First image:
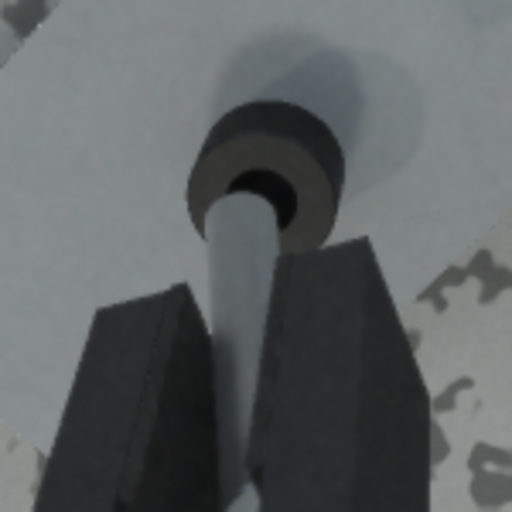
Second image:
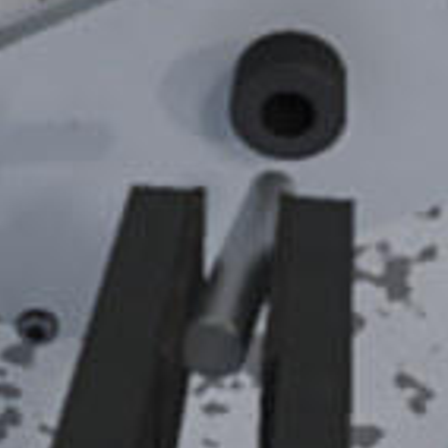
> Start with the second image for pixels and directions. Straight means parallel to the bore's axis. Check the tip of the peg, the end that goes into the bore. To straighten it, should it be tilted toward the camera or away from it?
Toward the camera

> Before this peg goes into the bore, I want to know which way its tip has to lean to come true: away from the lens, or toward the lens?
Toward the lens

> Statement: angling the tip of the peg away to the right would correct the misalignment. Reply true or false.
false

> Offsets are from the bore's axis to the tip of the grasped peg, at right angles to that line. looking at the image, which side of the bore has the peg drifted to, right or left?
left

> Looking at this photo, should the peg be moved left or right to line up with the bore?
It should be moved right.

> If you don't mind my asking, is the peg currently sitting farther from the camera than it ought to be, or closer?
farther
